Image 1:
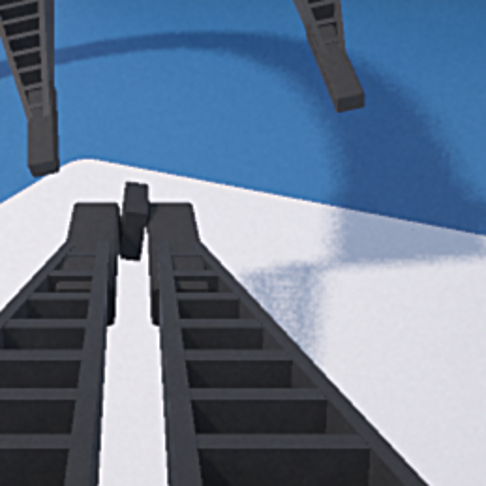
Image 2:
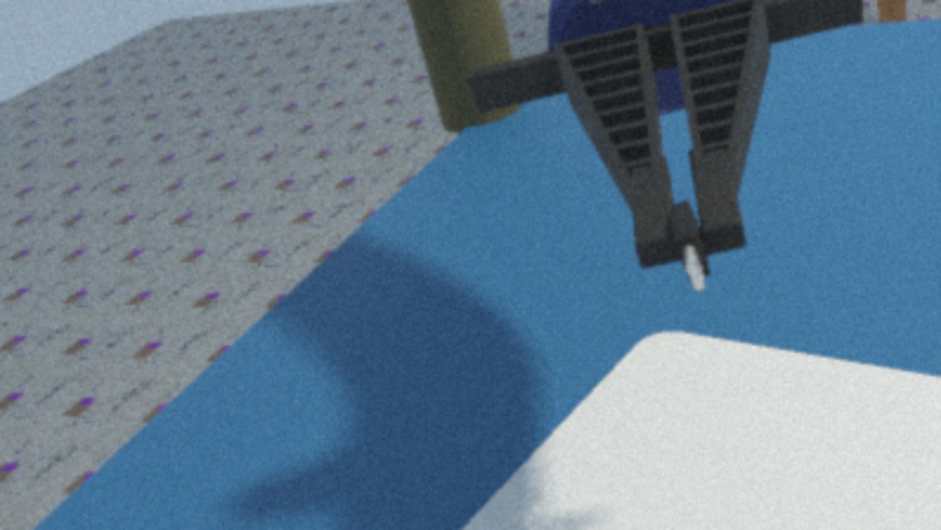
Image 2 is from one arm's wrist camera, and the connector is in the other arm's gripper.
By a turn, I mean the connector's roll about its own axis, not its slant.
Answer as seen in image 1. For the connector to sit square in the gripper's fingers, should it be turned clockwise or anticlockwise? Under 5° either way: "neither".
anticlockwise
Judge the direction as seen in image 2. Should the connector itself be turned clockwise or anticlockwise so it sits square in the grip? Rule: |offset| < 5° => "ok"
clockwise
